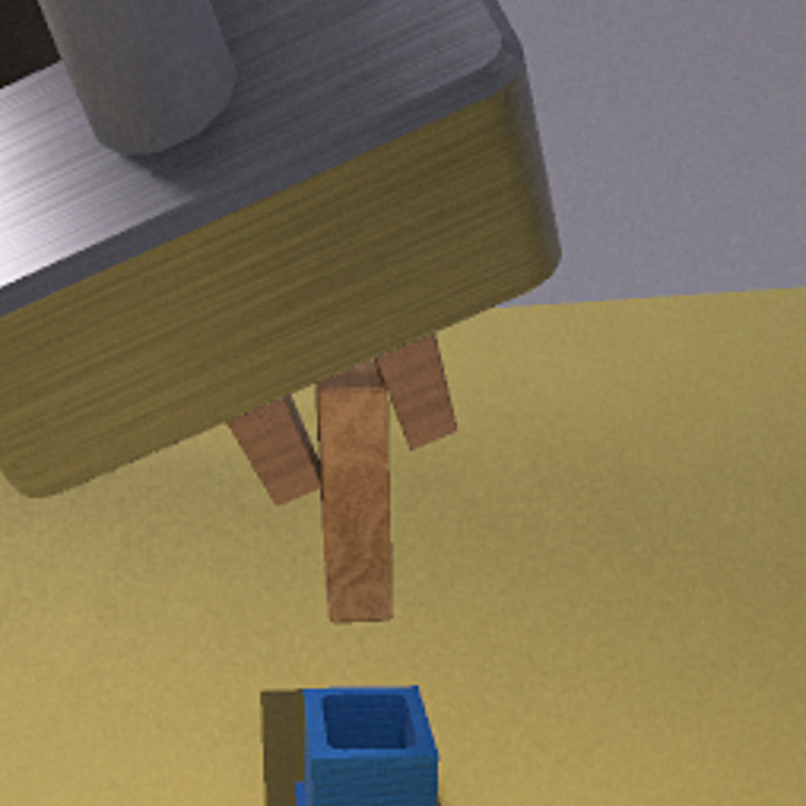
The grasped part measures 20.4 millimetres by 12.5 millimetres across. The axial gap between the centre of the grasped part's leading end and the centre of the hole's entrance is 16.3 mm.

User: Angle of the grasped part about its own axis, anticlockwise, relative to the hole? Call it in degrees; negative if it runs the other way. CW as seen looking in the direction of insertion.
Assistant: -1

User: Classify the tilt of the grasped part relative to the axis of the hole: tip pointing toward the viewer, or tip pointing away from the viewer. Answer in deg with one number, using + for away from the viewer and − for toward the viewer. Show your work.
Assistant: If it were straight, the grasped part would be seen about 70° from end-on
It's seen about 66° from end-on
Its top leans 70 - 66 = 4° toward the viewer, so its tip points away from the viewer
So: 4

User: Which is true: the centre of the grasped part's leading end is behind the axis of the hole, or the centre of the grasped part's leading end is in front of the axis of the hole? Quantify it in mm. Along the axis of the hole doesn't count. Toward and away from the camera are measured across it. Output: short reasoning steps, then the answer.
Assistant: Tip at (358, 603), hole at (368, 720)
Gap along the axis ≈ 16.3 mm
Pushed straight in, it lands at (357, 677)
Its miss has a component of 42.5 px away from the viewer
Scale that way ≈ 2.05 px/mm
Offset = 42.5 / 2.05 = 20.7 mm
So: behind, 20.7 mm

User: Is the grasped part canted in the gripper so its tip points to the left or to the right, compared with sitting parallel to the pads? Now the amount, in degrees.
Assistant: left, 20 degrees

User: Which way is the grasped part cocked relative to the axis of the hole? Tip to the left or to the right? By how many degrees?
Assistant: right, 3 degrees

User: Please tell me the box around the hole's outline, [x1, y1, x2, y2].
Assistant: [320, 692, 419, 750]

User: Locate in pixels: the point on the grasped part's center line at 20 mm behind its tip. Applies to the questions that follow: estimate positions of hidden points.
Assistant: (354, 507)

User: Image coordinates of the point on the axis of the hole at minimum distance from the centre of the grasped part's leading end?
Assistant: (369, 641)
